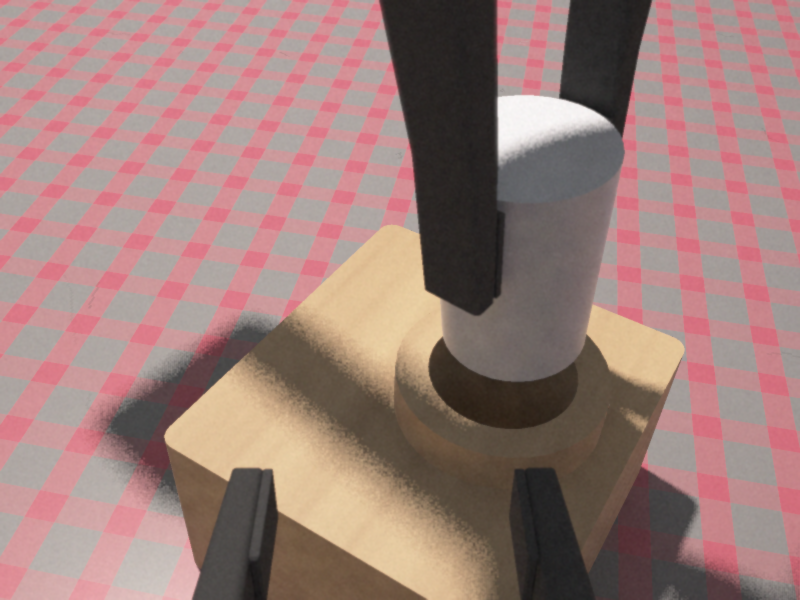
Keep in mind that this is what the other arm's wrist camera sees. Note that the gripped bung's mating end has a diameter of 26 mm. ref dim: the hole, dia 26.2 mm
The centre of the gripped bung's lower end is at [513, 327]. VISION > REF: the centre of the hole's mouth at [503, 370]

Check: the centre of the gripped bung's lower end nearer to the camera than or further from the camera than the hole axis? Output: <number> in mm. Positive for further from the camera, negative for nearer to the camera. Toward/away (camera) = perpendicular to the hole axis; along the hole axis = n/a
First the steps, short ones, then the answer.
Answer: Leading end at [513, 327], hole at [503, 370]
Gap along the axis ≈ 6.8 mm
Pushed straight in, it lands at [508, 354]
Its miss has a component of 16.0 px further from the camera
Scale that way ≈ 4.08 px/mm
Offset = 16.0 / 4.08 = 3.9 mm
So: 3.9
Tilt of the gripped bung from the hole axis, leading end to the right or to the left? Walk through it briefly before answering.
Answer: Leading end at [513, 327]
30 mm back along its center line: [523, 185]
If it were straight, that would be at [538, 183]
The difference has a component of 15.0 px to the left
At about 6.8 px/mm, that's 15.0 / 6.8 = 2.2 mm
Its top leans asin(2.2 / 30) = 4° that way, so its leading end points to the right
So: right
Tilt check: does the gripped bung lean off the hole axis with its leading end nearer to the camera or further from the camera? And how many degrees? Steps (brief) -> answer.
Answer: If it were straight, the gripped bung would be seen about 46° from end-on
It's seen about 45° from end-on
Its top leans 46 - 45 = 1° nearer to the camera, so its leading end points further from the camera
So: further, 1°
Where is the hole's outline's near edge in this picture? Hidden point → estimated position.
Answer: [492, 427]
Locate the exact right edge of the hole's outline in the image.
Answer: [578, 383]
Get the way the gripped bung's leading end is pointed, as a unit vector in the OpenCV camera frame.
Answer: [0.05, 0.73, 0.69]
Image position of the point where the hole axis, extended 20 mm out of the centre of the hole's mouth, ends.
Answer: [517, 284]
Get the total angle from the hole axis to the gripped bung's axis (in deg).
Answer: 5°
